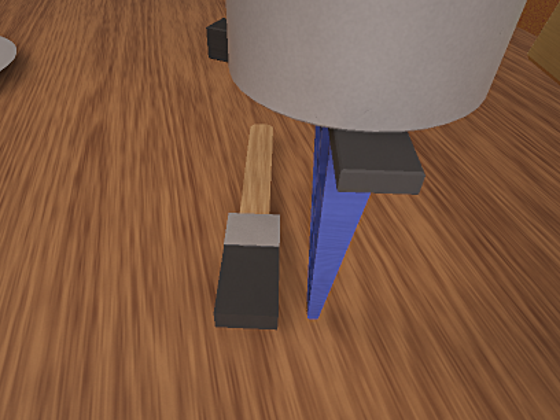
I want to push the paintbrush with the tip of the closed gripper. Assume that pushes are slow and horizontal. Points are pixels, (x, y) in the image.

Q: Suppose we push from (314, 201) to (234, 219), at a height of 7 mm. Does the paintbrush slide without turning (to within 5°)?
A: Yes.

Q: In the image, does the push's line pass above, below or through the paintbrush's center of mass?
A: Through it

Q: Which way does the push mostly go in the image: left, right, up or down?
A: left
